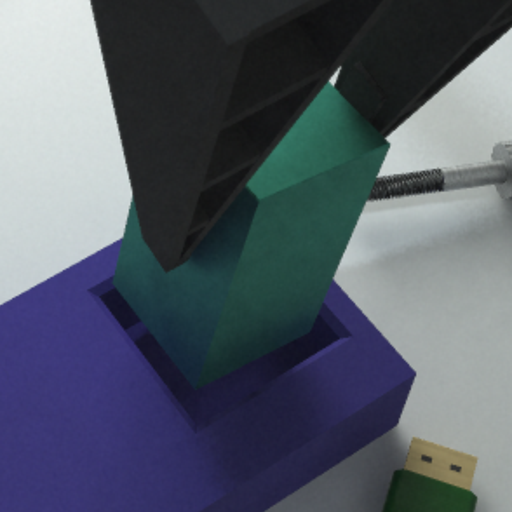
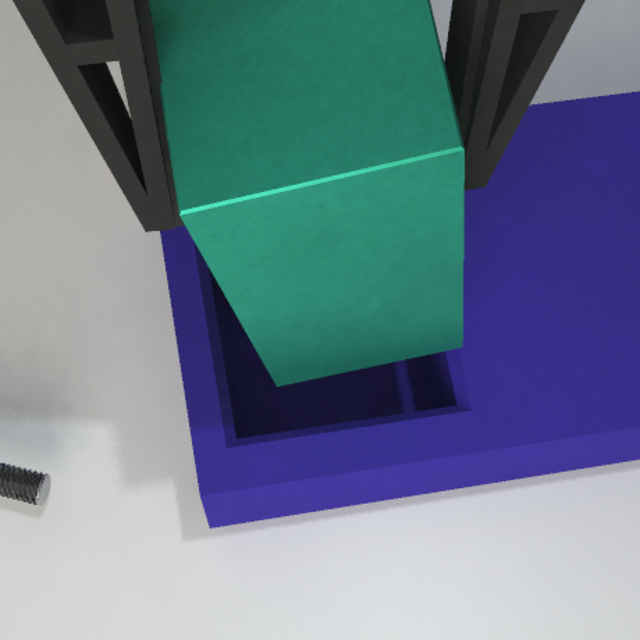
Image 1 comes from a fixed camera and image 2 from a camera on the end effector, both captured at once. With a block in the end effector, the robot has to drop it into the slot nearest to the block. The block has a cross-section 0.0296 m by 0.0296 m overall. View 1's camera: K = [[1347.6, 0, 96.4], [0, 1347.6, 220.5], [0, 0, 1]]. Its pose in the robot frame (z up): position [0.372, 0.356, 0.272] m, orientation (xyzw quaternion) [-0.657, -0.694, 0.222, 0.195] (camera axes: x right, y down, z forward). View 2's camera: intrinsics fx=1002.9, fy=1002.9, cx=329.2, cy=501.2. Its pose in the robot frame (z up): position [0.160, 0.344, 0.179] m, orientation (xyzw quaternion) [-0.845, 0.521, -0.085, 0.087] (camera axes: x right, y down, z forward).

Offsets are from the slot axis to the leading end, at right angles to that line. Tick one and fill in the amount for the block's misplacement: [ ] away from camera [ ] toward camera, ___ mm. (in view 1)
Toward camera, 3.6 mm
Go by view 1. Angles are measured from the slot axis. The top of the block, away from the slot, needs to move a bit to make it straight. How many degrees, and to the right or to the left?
7.8° to the left
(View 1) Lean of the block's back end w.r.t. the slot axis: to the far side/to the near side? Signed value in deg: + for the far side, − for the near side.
7.0
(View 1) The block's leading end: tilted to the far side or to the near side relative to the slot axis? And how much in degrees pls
near side, 7.0 degrees
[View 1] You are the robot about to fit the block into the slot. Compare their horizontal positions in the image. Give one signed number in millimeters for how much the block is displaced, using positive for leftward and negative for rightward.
+1.7 mm
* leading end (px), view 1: [210, 308]
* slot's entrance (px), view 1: [218, 313]
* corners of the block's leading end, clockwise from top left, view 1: [112, 284], [225, 233], [309, 332], [194, 390]
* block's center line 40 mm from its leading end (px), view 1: [252, 179]
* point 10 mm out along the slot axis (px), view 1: [221, 288]
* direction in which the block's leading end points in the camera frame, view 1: [-0.13, 0.64, 0.76]
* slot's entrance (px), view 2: [329, 314]
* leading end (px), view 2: [352, 281]
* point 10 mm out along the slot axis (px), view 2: [332, 287]
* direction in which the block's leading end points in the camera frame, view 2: [0.13, 0.20, 0.97]
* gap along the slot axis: 0.0077 m
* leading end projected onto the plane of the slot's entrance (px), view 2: [348, 302]
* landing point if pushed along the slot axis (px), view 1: [208, 327]
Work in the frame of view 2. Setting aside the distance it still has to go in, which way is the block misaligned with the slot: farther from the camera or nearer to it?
Farther
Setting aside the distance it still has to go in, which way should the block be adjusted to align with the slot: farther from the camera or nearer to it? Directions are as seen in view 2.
Nearer
